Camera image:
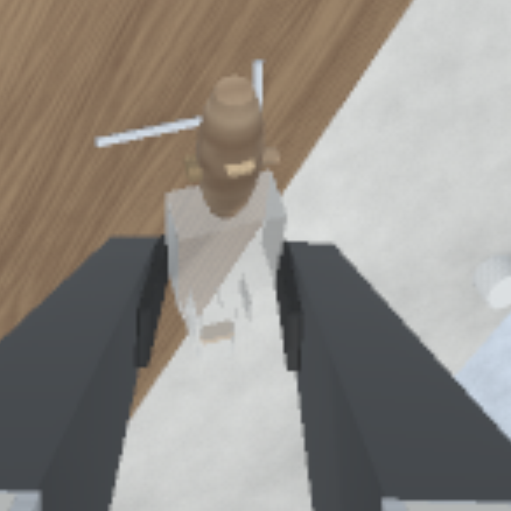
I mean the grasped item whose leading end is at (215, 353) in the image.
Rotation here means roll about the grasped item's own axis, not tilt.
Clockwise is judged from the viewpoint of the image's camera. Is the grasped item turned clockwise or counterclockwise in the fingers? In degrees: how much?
counterclockwise, 17°
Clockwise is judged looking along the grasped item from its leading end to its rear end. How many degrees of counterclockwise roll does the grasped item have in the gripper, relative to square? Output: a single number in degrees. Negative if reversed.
-17
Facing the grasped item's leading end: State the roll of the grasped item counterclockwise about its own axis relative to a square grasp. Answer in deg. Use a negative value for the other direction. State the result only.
-17
